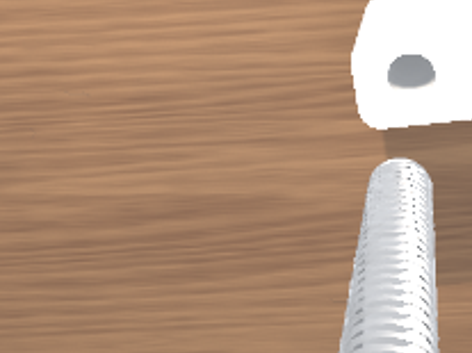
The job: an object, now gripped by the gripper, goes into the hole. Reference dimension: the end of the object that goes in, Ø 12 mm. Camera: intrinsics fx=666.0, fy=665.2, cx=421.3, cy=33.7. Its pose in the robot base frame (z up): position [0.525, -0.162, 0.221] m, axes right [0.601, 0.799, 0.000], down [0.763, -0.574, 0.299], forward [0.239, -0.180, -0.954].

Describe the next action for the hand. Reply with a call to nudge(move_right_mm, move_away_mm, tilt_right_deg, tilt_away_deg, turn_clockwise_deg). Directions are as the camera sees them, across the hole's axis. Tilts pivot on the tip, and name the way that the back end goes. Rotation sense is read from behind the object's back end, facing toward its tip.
nudge(1.3, 2.7, 0, 4, 0)

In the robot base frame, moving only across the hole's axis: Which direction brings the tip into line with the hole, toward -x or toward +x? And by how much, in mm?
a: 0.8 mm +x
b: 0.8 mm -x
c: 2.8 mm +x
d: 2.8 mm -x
c

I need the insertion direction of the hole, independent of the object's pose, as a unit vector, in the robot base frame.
[0.00, 0.00, -1.00]

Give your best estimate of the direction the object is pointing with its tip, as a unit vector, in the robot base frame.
[0.06, -0.05, -1.00]

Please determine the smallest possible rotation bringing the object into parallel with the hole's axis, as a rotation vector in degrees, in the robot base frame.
[3, 3, 0]

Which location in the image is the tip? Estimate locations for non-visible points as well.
x=400, y=186

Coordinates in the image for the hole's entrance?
x=411, y=76

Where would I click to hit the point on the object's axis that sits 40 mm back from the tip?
x=390, y=329

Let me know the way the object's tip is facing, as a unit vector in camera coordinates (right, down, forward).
[0.00, -0.23, 0.97]

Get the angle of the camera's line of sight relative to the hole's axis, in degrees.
21°

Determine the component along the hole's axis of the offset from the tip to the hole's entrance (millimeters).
63.6 mm

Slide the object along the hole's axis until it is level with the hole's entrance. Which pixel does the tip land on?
x=407, y=66
